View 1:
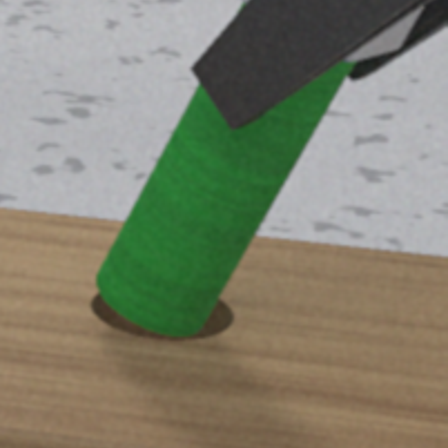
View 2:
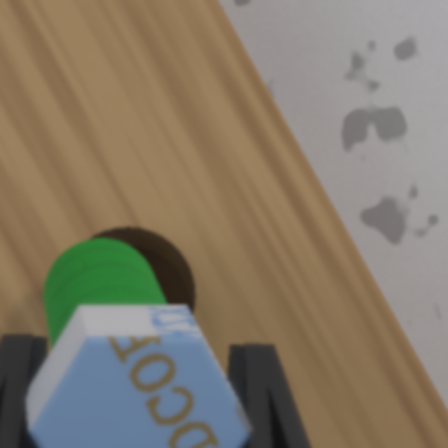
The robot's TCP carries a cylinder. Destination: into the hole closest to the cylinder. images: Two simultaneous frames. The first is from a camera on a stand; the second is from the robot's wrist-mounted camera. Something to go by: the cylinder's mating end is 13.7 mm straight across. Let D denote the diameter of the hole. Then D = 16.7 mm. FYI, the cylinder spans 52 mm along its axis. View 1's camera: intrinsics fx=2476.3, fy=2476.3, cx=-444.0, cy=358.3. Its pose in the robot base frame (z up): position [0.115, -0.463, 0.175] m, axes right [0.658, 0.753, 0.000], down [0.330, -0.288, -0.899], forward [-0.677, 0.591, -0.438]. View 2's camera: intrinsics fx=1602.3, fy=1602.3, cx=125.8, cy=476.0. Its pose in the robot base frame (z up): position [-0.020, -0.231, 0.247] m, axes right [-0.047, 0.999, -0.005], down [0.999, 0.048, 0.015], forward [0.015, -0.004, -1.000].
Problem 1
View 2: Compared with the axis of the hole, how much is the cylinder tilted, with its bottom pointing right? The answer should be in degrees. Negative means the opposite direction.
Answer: -5.4

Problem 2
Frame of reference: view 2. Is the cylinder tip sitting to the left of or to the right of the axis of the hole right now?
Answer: left

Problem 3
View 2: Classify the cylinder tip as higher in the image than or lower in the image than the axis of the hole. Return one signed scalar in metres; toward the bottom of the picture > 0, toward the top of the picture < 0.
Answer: 0.000

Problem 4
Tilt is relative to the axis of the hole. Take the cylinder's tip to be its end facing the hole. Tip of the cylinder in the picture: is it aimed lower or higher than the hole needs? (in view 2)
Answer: higher
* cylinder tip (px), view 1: (149, 299)
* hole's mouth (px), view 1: (161, 310)
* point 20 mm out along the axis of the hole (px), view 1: (180, 153)
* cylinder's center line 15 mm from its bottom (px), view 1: (206, 197)
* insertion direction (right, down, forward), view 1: [0.00, 0.90, 0.44]
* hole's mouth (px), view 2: (127, 295)
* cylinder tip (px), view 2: (100, 294)
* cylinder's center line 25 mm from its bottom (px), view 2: (117, 351)
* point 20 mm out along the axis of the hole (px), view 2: (126, 277)
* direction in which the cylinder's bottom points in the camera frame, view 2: [-0.09, -0.35, 0.93]
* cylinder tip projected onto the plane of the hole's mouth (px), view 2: (100, 296)
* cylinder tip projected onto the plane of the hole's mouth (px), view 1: (147, 319)
